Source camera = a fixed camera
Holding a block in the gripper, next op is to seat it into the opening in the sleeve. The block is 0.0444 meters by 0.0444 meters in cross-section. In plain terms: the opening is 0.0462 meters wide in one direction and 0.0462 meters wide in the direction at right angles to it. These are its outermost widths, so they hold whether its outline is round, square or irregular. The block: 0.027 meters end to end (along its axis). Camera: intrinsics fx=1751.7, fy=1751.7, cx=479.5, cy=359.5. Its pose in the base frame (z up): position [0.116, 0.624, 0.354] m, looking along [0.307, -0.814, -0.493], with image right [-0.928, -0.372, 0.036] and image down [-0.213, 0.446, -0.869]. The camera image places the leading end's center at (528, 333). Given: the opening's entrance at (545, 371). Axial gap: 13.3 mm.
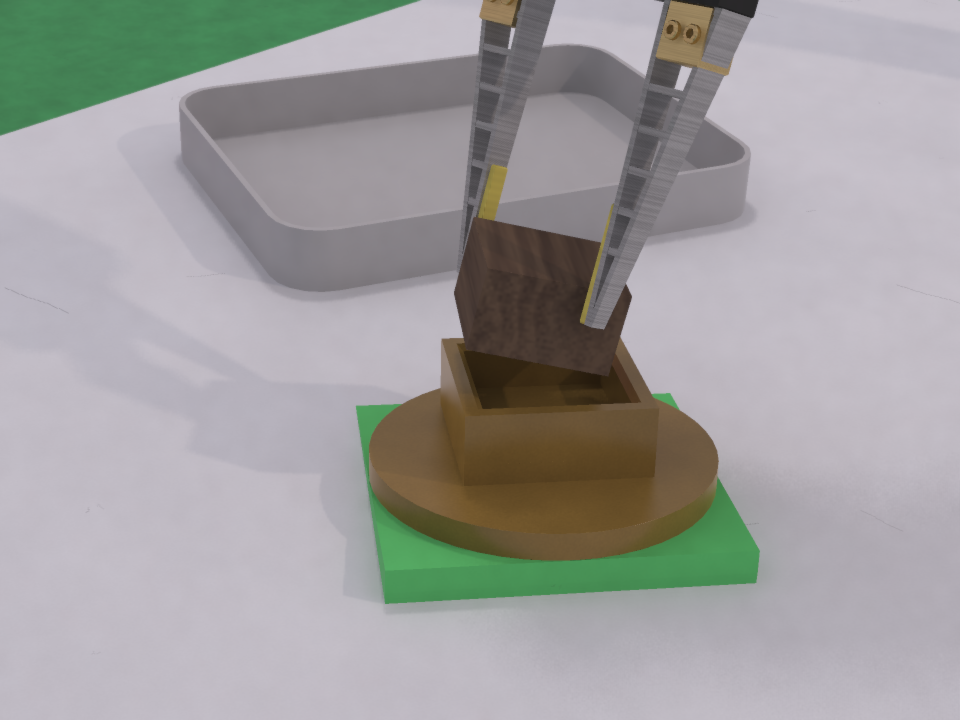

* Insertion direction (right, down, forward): [-0.02, 0.91, 0.40]
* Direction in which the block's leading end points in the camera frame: [-0.24, 0.89, 0.38]
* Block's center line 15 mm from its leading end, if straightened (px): (530, 288)
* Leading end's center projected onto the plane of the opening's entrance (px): (527, 372)
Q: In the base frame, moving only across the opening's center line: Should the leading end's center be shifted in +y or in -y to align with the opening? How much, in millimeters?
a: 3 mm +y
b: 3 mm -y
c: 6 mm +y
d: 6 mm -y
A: b
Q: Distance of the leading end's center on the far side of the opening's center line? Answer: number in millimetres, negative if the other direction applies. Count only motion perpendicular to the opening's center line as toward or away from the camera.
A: -1
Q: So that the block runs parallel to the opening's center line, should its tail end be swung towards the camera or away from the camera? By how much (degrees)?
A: 1.2° towards
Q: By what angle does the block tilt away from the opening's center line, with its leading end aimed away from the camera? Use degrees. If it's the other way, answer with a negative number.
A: -1.2
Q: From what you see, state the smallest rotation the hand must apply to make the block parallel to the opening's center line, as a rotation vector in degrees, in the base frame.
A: [-5, 11, 1]
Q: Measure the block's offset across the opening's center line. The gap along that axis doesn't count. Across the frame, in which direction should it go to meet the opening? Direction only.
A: right
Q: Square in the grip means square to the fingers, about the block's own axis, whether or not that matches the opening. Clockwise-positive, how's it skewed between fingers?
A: +30.1°
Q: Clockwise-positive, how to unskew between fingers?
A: -30.1°
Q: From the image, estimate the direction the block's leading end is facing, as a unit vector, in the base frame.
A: [0.15, 0.18, -0.97]
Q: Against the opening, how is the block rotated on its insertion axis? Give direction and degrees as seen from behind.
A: Clockwise 2.5°
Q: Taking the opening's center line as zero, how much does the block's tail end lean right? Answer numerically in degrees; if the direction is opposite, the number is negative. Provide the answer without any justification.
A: 12.6
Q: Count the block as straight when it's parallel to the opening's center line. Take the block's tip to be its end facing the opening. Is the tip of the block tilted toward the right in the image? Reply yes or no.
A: no
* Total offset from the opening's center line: 6 mm
